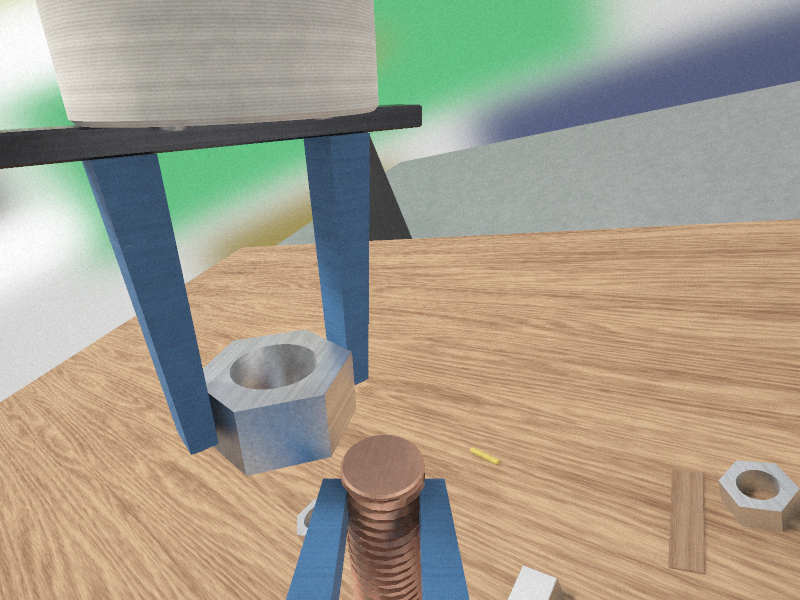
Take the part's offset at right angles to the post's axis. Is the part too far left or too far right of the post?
left
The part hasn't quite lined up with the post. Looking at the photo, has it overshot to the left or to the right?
It has overshot to the left.
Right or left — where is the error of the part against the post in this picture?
Left
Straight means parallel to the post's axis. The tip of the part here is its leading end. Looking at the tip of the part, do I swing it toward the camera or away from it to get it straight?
Away
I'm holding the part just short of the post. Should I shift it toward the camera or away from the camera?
I should shift it toward the camera.
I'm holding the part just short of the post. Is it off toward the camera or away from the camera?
It's off away from the camera.
